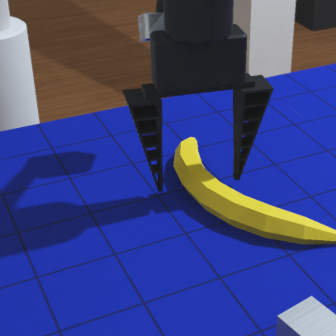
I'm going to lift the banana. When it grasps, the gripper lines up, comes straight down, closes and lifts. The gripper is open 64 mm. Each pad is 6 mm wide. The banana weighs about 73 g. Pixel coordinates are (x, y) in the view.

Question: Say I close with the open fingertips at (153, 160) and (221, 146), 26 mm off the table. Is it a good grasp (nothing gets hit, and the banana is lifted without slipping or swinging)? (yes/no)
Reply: no
